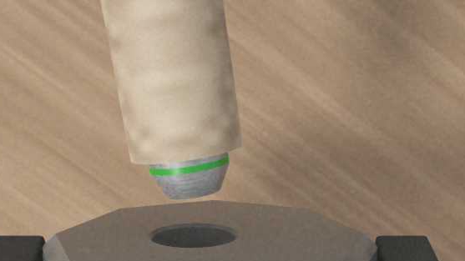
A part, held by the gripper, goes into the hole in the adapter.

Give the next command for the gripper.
Swing the part's tail end 8° right, pivoting on its tip. Then slide it straight in.
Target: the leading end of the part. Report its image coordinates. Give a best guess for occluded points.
(193, 192)
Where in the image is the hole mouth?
(193, 234)
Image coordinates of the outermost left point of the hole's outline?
(151, 235)
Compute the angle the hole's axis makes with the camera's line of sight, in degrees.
74
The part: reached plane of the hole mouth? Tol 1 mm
No
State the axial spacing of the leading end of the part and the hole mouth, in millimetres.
7.3
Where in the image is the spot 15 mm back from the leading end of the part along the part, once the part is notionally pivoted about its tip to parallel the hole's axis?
(192, 99)
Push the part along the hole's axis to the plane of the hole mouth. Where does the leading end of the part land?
(194, 235)
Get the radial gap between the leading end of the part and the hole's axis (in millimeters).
0.4
